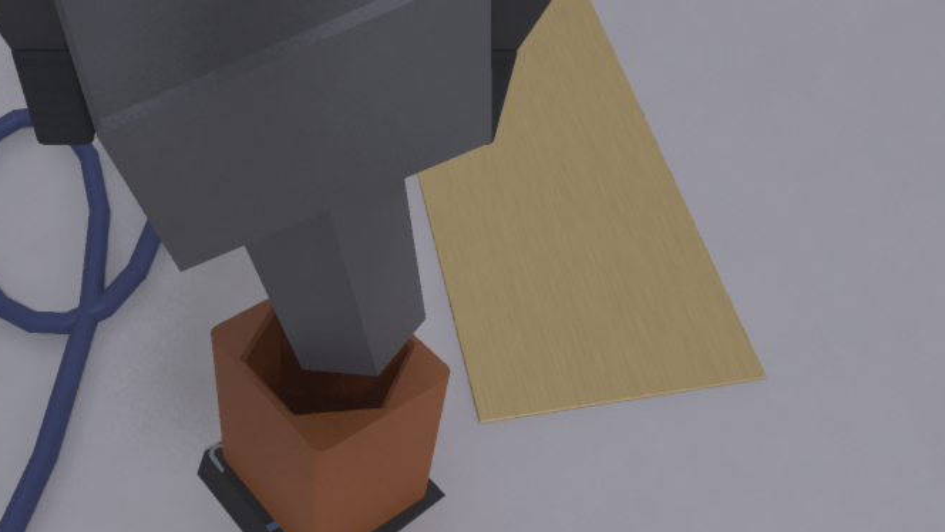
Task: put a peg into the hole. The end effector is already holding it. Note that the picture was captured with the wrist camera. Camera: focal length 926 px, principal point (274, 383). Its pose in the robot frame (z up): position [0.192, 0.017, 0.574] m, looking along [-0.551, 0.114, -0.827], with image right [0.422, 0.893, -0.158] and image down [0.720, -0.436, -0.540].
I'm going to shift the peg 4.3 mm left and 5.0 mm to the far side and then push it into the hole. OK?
No. That move goes the wrong way. Tilt the peg's back end 10° right and 16° to the far side, pivoting on its tip. Turn it 18° counterclockwise, as seen from its back end. Shift the peg 4.3 mm left and 5.0 mm to the near side. Then slide it straight in.

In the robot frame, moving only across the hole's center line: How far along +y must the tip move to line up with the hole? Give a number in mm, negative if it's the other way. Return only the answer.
-6.1

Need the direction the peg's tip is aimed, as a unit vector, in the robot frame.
[-0.12, 0.12, -0.98]

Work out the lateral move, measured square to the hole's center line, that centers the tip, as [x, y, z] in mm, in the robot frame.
[2.2, -6.1, 1.1]

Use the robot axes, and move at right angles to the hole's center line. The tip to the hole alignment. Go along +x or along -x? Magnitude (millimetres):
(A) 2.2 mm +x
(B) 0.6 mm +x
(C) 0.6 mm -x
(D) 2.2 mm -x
A
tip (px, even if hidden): (351, 315)
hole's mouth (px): (328, 351)
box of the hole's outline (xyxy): [249, 297, 407, 411]
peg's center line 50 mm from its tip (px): (306, 170)
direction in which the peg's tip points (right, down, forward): [0.22, 0.39, 0.90]
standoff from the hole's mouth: 5.7 mm
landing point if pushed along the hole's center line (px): (349, 334)
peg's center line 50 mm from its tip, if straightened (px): (365, 105)
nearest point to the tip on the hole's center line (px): (328, 332)
